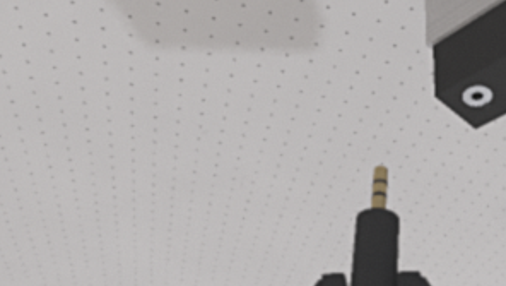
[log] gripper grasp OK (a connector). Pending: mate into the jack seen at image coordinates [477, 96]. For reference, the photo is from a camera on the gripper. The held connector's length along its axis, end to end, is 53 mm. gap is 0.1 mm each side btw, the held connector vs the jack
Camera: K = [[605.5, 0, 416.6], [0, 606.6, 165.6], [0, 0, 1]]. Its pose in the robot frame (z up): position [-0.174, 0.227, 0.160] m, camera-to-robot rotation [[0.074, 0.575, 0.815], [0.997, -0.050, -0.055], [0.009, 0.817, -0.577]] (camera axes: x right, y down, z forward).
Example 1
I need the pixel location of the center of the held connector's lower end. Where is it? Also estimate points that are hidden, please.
[381, 168]
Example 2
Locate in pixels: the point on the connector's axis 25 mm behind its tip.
[375, 264]
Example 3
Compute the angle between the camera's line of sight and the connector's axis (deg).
53°
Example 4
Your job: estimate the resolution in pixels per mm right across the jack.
3.6
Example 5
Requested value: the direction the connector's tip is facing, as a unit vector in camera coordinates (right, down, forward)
[0.01, -0.79, 0.61]
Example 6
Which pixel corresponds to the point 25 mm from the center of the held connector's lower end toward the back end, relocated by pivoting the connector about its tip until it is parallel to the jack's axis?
[378, 266]
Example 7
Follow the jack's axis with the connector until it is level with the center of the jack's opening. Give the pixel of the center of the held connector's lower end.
[384, 64]
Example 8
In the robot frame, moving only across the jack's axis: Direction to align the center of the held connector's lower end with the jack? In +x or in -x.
+x
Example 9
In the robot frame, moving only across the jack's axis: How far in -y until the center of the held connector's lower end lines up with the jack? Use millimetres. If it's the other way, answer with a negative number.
-24.6
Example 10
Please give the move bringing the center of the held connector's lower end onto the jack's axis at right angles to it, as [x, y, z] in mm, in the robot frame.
[14.6, 24.6, 0.0]
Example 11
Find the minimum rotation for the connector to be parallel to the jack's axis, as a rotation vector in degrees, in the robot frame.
[-1, 2, 0]
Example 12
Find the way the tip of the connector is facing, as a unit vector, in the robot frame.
[0.04, 0.02, -1.00]
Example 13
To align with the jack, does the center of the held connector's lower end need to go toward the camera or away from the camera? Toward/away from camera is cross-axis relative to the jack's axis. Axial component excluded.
Away
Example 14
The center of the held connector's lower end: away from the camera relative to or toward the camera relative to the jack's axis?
Toward
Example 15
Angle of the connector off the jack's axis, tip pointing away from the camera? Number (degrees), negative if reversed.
2
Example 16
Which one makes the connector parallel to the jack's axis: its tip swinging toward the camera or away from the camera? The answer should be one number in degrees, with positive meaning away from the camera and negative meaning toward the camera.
-2
